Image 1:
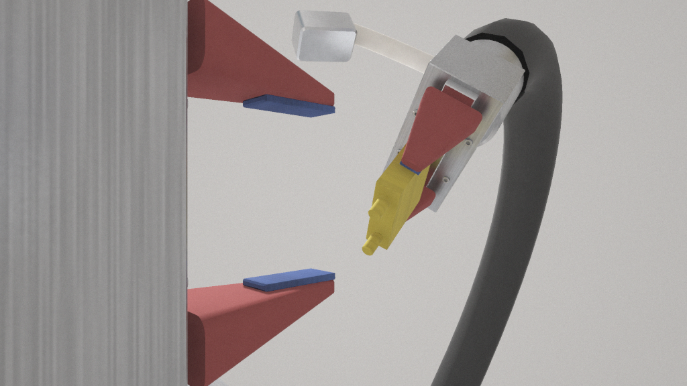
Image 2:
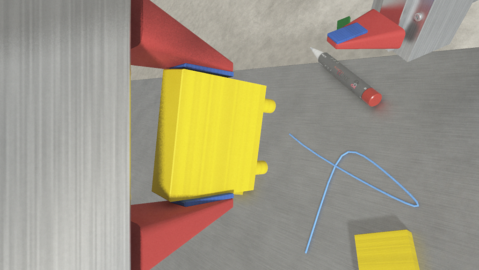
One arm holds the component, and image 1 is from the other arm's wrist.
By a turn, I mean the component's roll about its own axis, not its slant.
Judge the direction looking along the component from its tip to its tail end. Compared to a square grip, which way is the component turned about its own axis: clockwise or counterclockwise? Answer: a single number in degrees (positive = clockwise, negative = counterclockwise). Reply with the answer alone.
-8

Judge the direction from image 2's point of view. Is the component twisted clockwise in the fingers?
Yes

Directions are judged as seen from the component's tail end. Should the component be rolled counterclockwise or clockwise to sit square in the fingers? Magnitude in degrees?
Counterclockwise, 8°

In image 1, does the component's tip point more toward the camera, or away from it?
Toward

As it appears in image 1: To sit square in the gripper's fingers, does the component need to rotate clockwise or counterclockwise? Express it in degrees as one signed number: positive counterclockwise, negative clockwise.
-8
